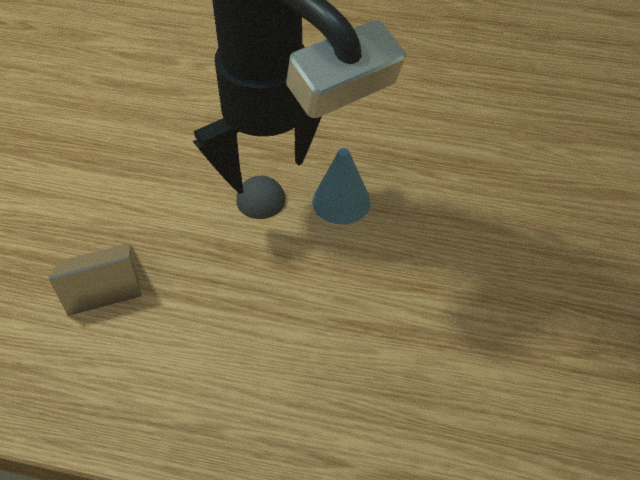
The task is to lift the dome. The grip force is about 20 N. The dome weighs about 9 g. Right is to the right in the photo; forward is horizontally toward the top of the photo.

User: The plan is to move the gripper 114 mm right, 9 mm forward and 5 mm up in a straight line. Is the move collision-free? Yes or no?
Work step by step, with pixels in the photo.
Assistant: Path of the gripper's tip: [269, 177] to [426, 163]
Height above the table: 43 mm to 48 mm
After 24 mm, a finger hits the cone at [335, 158].
Answer: No
